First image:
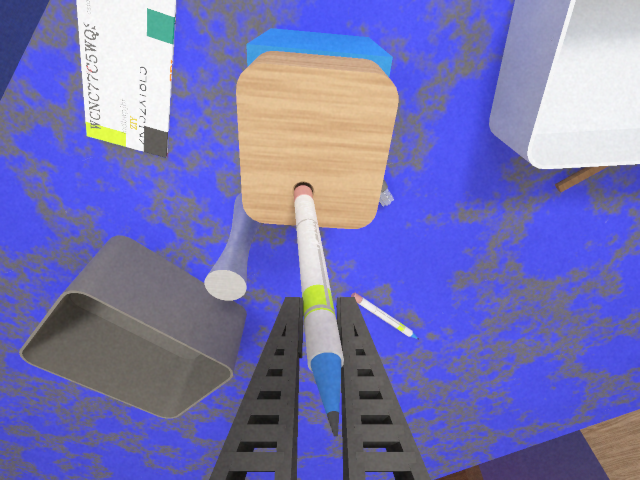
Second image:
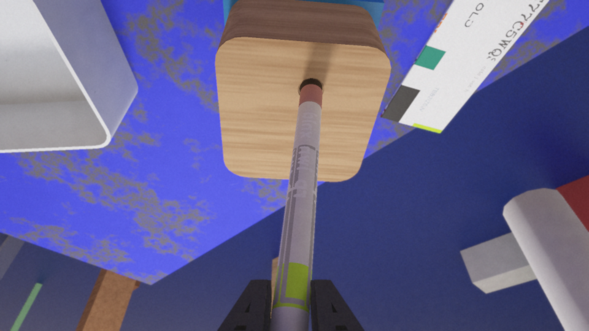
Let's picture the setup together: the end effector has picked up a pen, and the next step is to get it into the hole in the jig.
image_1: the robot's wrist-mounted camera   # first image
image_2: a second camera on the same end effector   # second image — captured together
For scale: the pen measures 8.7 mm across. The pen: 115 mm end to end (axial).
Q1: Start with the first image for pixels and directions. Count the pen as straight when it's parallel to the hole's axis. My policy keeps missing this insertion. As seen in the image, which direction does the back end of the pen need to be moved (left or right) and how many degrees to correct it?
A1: Left, 5 degrees
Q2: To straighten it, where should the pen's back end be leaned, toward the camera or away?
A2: It should be leaned away from the camera.
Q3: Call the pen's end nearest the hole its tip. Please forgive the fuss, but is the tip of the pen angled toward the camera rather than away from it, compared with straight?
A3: No
